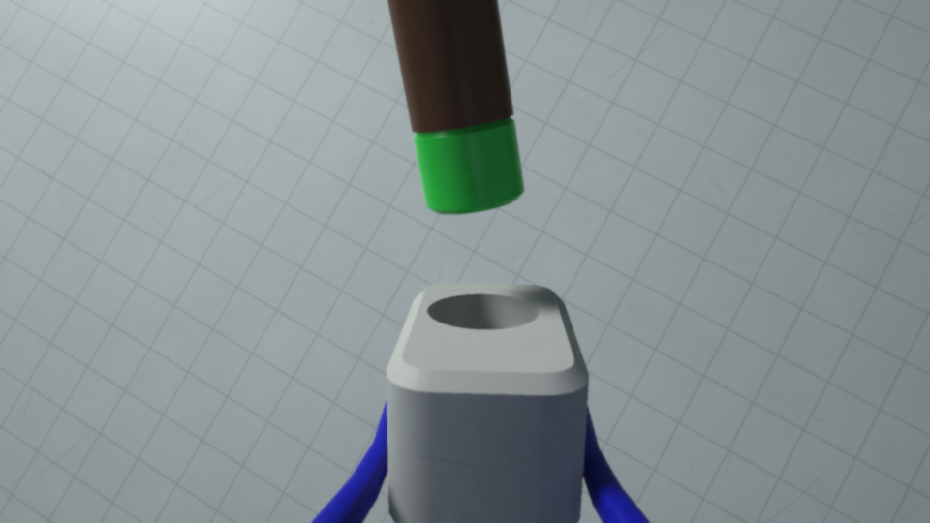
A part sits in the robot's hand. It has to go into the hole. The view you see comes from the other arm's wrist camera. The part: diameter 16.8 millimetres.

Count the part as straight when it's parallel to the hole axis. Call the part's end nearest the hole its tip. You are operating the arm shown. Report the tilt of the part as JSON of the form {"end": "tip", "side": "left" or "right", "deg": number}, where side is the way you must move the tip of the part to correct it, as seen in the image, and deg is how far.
{"end": "tip", "side": "left", "deg": 10}

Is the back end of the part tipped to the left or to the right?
left

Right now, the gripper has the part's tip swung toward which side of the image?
Right

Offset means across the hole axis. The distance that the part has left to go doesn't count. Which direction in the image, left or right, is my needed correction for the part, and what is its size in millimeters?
Right, 1.5 mm

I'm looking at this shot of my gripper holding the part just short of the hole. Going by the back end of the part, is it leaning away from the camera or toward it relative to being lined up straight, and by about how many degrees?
Toward the camera, 3°

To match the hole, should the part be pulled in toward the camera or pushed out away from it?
Pulled in

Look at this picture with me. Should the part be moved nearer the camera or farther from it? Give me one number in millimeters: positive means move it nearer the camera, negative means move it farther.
+6.2 mm

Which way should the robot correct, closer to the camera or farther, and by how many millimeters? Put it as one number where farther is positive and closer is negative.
-6.2 mm
